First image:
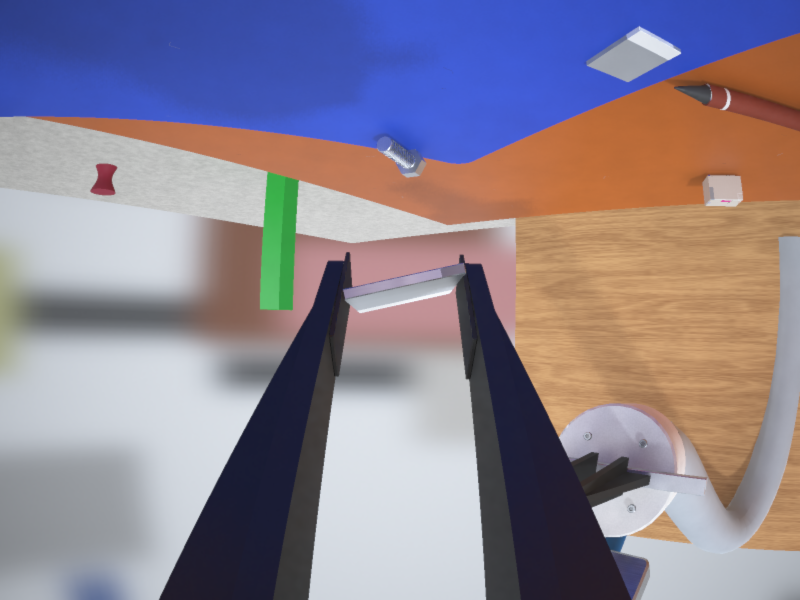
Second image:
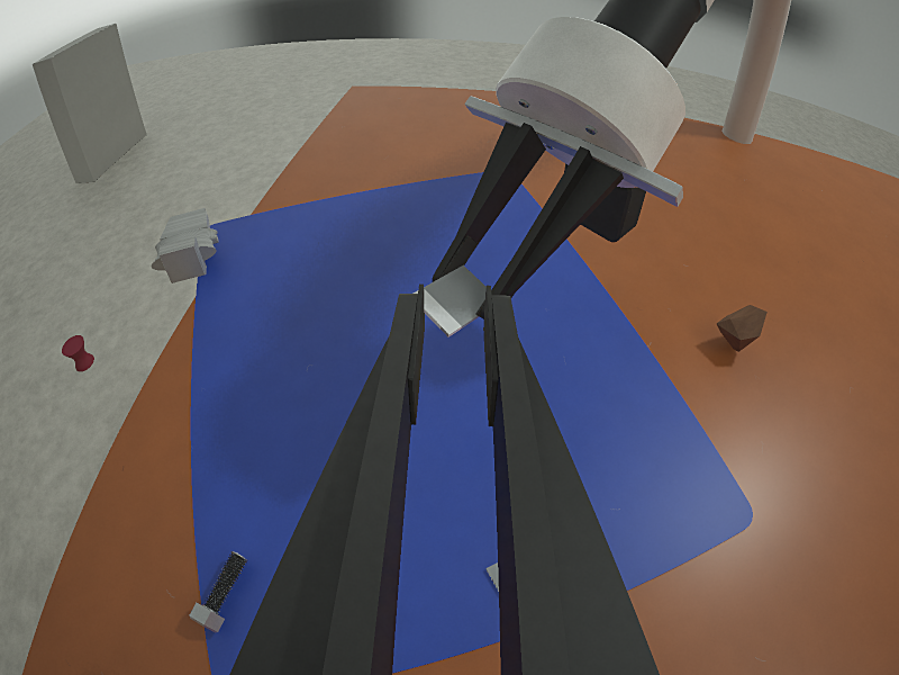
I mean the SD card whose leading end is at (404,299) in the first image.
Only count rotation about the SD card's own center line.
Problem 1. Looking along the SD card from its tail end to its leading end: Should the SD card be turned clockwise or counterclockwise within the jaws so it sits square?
clockwise

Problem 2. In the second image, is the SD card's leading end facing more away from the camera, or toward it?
toward
